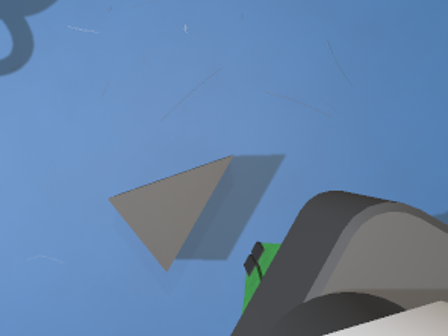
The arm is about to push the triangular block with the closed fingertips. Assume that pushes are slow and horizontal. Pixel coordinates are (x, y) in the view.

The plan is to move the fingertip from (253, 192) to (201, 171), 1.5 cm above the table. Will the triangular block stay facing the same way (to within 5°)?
No
